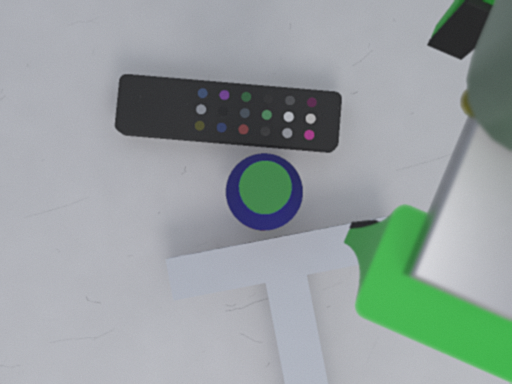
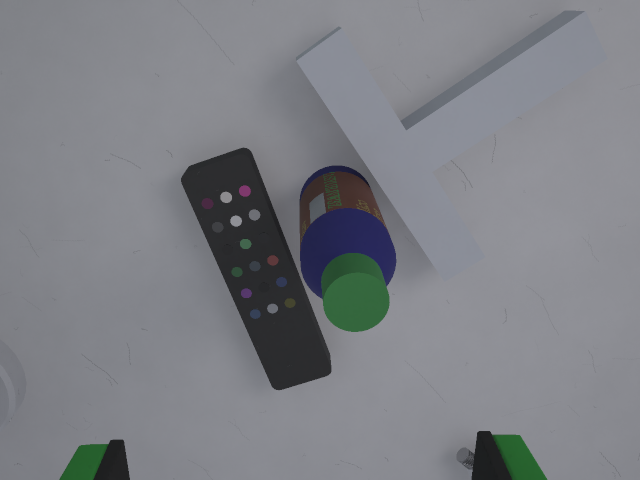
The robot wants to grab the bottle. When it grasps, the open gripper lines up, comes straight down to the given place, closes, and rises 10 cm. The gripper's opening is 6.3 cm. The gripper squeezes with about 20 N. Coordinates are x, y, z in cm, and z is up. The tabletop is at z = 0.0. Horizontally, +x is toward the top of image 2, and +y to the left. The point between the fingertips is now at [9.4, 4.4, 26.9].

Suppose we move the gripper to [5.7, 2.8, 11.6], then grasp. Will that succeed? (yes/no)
yes

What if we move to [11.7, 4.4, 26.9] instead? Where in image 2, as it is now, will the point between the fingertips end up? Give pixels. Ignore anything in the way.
[301, 356]

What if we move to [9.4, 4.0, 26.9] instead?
[324, 460]
